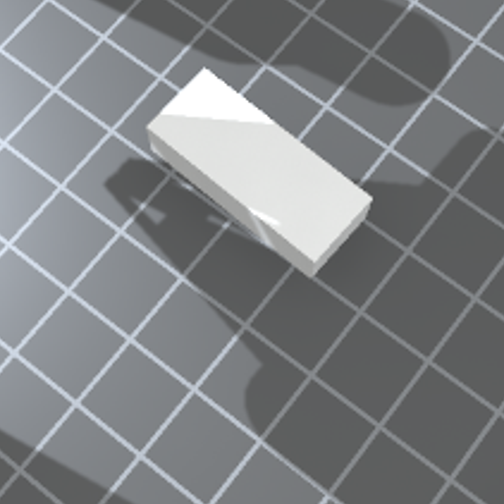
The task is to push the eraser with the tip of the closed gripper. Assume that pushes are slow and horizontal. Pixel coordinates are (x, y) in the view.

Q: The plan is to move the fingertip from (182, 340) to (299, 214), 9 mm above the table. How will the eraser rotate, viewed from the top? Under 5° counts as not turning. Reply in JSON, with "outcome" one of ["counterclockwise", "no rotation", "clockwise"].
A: {"outcome": "counterclockwise"}
